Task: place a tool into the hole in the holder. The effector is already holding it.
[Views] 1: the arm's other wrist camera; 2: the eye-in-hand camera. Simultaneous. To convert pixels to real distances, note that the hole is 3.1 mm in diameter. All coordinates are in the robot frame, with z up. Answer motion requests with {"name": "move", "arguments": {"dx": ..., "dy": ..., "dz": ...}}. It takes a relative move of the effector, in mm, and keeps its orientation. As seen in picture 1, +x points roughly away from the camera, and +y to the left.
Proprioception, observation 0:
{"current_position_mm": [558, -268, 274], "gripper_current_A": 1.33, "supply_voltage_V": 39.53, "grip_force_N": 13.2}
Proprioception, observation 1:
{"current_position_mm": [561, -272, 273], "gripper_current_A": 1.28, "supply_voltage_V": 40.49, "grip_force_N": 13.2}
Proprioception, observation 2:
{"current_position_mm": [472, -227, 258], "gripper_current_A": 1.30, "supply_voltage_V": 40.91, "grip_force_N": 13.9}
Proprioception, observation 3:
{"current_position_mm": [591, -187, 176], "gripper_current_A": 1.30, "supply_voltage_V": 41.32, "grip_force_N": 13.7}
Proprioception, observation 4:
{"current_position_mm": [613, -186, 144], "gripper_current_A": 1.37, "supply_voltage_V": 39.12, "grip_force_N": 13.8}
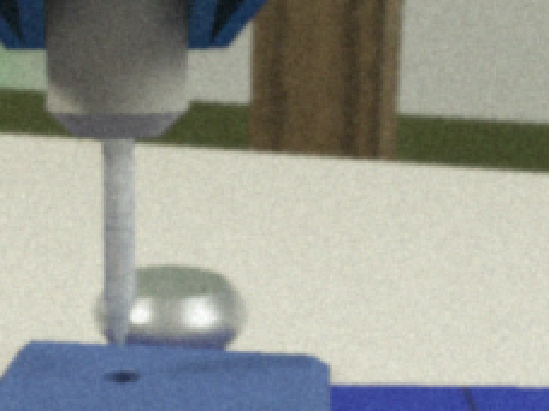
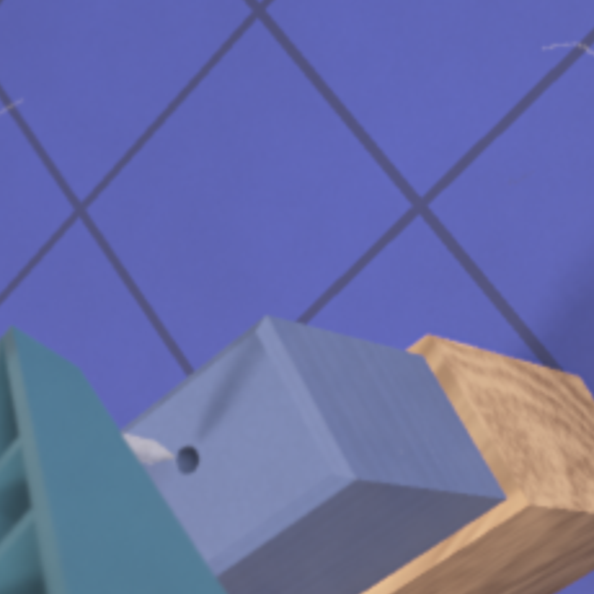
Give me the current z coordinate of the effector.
144 mm
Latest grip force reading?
13.8 N
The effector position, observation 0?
[558, -268, 274]
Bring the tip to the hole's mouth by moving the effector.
{"name": "move", "arguments": {"dx": 0, "dy": 0, "dz": -2}}
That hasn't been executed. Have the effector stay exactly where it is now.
{"name": "move", "arguments": {"dx": 0, "dy": 0, "dz": 0}}
